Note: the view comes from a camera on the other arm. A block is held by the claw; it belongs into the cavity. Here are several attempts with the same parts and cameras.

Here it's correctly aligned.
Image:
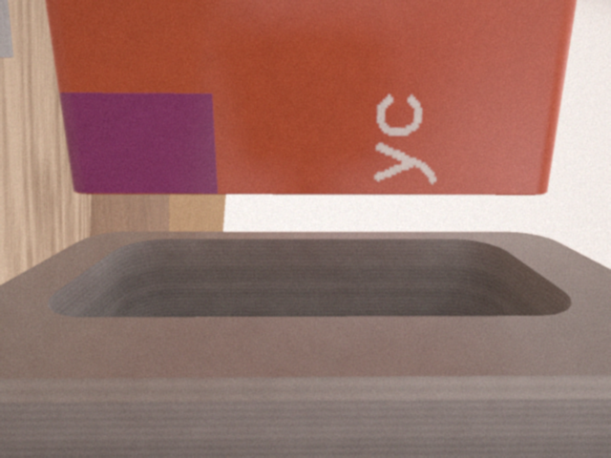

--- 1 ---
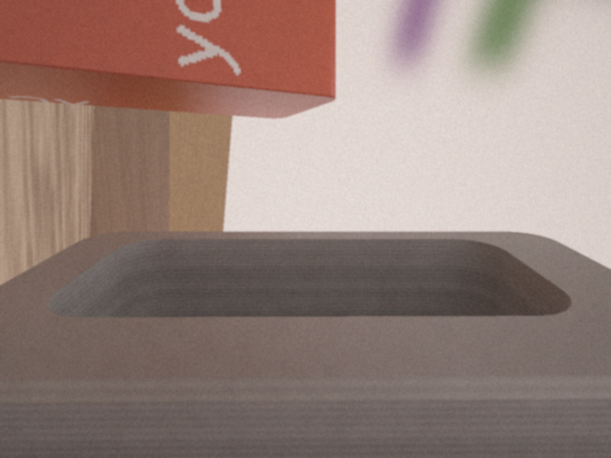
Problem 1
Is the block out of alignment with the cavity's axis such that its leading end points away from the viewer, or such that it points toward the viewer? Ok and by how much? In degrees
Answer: 9.3° toward
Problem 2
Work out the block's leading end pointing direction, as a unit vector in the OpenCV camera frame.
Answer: [0.01, 1.00, 0.10]

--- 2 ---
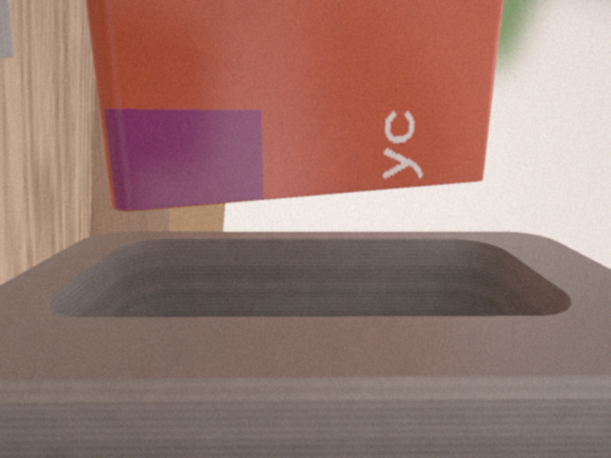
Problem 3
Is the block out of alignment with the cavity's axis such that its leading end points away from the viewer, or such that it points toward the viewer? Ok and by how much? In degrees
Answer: 0.0°
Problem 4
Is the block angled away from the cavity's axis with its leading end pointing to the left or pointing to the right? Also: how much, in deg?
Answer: 0.0°
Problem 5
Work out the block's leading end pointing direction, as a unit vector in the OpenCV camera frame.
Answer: [-0.01, 0.97, 0.26]

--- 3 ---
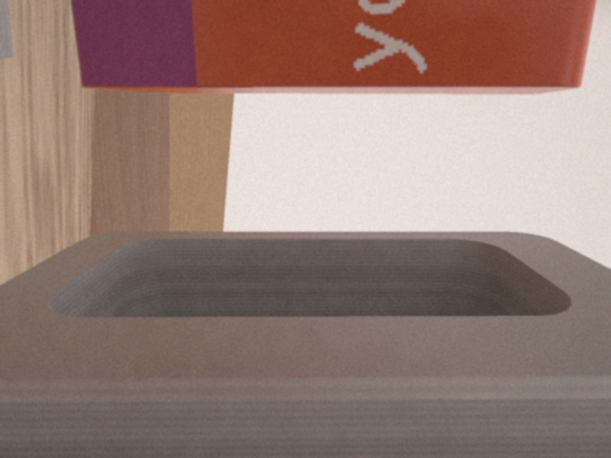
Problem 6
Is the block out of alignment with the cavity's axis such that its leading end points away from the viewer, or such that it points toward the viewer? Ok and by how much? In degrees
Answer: 0.6° away
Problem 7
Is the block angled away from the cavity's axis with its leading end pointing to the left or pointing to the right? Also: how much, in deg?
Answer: 0.3° left
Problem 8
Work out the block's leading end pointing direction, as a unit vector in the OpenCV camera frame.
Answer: [-0.01, 0.96, 0.27]

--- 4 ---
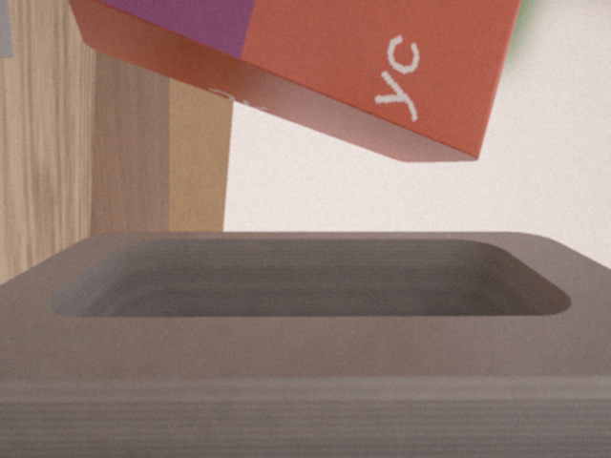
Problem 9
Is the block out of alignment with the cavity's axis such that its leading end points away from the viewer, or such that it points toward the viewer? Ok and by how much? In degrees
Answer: 13.8° toward
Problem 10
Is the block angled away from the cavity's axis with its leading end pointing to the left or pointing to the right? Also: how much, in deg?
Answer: 14.9° left
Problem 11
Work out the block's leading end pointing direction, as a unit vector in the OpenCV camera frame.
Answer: [-0.25, 0.97, 0.01]

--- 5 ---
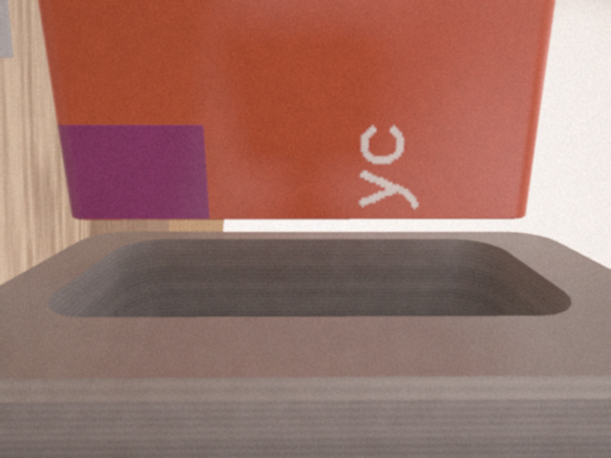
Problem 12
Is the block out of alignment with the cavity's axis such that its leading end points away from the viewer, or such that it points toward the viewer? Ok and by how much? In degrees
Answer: 0.1° away
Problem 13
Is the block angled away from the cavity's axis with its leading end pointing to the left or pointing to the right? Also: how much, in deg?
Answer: 0.2° right
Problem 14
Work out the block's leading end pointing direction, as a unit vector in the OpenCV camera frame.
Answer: [0.00, 0.97, 0.26]

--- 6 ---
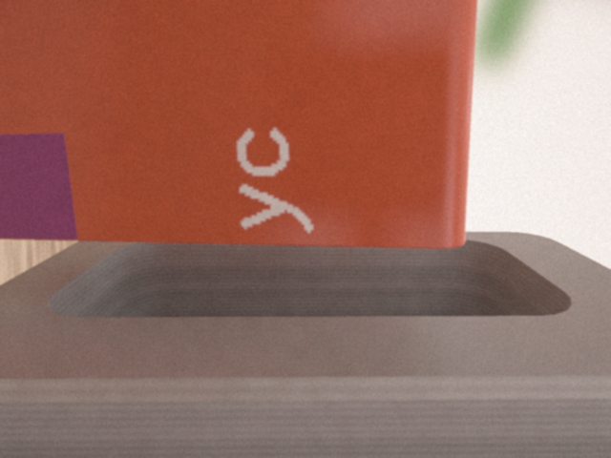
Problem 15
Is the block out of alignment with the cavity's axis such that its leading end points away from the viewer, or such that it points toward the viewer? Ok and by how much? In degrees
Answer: 4.3° toward
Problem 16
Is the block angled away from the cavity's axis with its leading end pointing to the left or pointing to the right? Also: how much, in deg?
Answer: 0.8° right
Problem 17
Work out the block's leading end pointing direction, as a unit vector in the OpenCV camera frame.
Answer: [0.02, 0.98, 0.19]

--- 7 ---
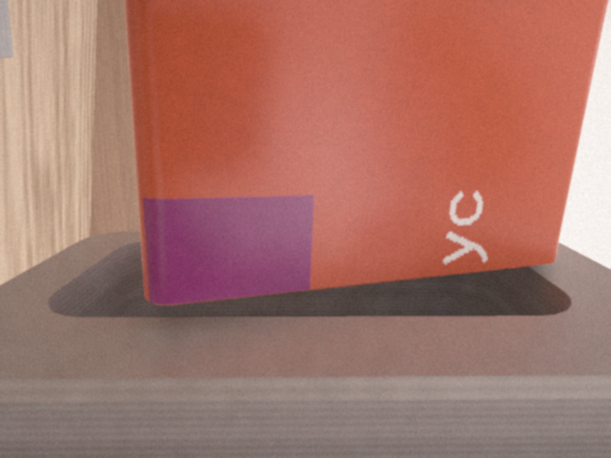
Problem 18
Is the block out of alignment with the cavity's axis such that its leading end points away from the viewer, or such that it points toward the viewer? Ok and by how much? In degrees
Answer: 0.1° toward
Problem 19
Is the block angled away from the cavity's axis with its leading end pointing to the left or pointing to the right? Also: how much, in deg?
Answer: 2.2° left
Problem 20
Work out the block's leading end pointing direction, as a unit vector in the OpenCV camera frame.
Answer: [-0.04, 0.96, 0.26]
